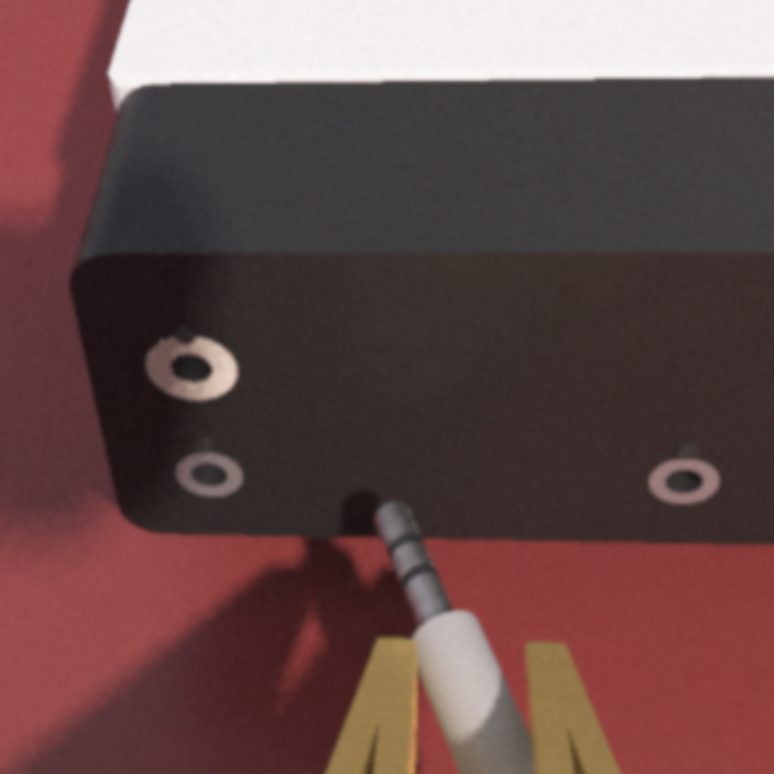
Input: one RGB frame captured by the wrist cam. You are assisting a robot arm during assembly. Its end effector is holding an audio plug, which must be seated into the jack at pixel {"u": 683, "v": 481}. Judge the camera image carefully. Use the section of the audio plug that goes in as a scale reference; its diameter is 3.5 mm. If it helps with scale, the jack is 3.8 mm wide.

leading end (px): (389, 510)
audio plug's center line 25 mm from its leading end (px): (494, 753)
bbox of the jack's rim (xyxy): [664, 468, 703, 493]
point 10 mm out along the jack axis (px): (699, 571)
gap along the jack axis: 7.1 mm
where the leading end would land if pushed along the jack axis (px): (391, 449)
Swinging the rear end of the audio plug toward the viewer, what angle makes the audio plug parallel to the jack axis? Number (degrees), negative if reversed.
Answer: -0.3
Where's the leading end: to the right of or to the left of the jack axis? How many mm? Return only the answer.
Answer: left, 28.7 mm
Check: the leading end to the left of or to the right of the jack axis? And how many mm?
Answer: left, 28.7 mm
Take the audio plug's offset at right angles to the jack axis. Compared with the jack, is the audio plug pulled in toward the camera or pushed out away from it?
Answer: Pulled in
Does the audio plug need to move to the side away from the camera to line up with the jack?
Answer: Yes
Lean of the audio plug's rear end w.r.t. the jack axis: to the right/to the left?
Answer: right
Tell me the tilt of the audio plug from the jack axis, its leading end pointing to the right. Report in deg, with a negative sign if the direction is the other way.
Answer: -21.8
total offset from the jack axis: 29.3 mm
